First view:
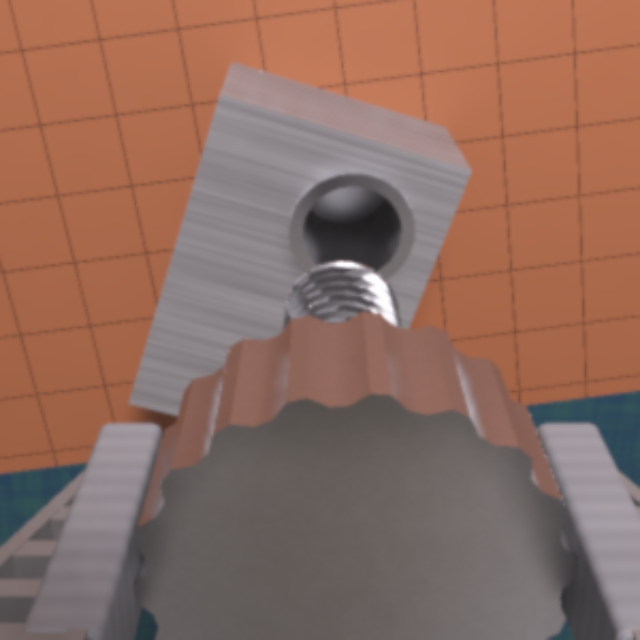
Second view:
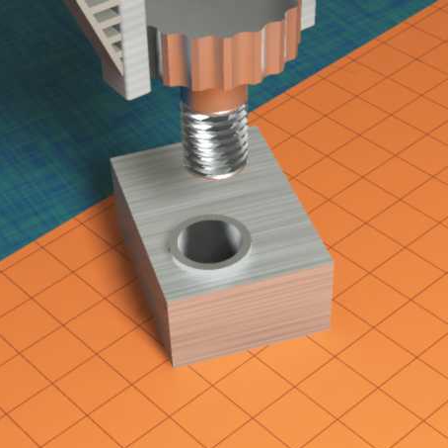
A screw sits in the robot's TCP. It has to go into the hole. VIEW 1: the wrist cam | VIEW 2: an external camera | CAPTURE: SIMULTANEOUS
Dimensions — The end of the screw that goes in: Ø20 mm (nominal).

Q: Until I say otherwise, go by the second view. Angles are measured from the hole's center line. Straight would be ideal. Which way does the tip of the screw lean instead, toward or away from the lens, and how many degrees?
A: Toward the lens, 2°

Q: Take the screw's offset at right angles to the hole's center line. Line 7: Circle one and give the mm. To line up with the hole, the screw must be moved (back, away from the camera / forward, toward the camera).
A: Forward, toward the camera, 3 mm

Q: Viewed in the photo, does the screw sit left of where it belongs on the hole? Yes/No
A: No
